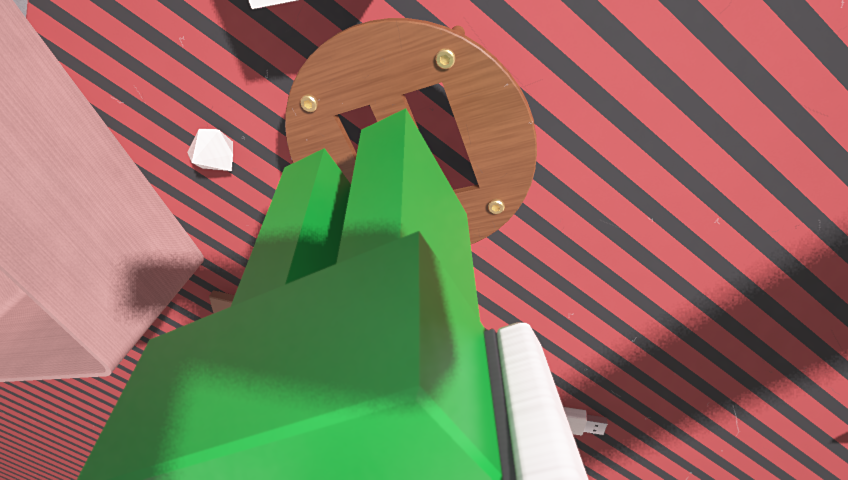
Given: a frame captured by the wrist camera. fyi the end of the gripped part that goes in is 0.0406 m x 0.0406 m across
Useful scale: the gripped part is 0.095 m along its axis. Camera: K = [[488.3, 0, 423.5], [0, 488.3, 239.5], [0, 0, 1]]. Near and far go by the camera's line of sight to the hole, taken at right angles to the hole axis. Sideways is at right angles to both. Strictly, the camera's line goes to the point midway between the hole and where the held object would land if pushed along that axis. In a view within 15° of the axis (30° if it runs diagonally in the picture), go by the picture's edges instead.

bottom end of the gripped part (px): x=379, y=189
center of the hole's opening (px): x=407, y=152
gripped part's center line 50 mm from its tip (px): x=366, y=313
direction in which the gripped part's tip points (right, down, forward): [-0.01, -0.65, 0.76]
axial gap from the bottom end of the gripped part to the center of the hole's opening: 29.6 mm
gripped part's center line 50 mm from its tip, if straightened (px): x=322, y=307
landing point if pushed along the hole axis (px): x=401, y=144

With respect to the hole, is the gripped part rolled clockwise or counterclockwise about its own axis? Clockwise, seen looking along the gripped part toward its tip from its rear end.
counterclockwise

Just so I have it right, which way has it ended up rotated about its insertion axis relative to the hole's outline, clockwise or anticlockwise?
Anticlockwise

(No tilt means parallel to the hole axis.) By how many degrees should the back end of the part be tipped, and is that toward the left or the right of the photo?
11°, toward the left.

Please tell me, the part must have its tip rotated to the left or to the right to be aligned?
To the right.

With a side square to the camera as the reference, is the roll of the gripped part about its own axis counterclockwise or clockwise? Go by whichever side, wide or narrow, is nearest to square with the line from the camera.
counterclockwise

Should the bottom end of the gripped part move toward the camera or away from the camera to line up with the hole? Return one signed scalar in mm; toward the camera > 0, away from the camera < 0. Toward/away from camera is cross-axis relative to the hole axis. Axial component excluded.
-1.9

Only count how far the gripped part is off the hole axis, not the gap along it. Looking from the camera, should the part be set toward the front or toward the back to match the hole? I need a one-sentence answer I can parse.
It should be set toward the back.
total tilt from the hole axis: 12 deg
